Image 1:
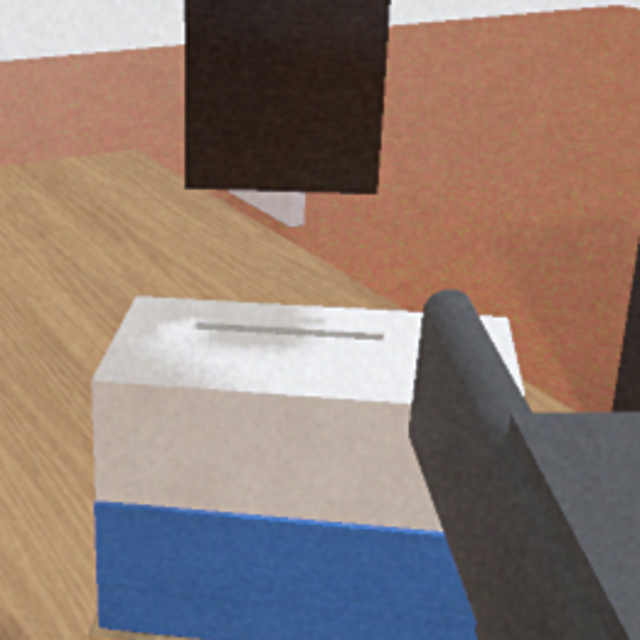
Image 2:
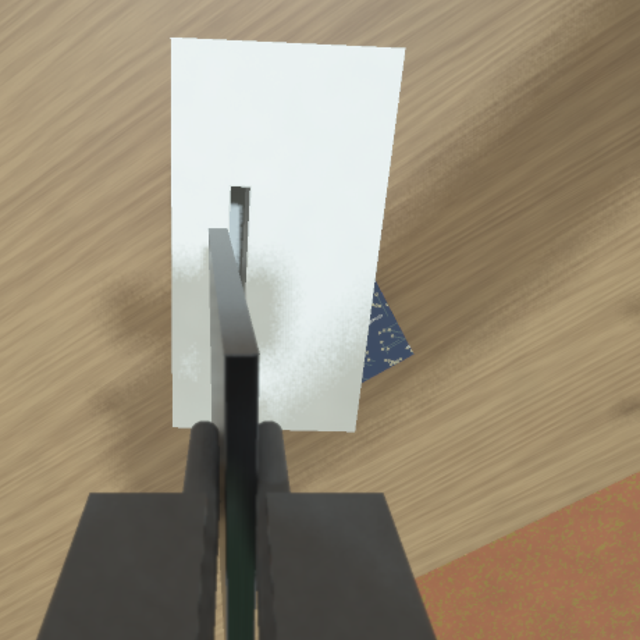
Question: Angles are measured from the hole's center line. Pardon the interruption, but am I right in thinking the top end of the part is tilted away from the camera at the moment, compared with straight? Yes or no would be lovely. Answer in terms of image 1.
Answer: No
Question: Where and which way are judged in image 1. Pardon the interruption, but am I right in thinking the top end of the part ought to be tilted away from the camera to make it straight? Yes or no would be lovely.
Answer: Yes
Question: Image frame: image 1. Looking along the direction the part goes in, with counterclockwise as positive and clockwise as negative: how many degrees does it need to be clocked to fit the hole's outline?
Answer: -2°
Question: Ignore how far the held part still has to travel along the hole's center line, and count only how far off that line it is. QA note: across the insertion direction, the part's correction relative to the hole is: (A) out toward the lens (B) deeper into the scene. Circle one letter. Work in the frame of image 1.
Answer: A
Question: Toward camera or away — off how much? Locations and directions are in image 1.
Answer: 5.4 mm away from the camera.
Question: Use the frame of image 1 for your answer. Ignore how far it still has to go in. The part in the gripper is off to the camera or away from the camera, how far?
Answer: Away from the camera, 5.4 mm.
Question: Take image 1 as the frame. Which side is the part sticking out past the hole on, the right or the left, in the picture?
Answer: left
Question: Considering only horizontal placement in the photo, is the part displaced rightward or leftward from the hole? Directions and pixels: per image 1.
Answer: It's displaced leftward.
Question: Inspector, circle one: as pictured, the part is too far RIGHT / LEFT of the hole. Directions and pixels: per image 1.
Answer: Left
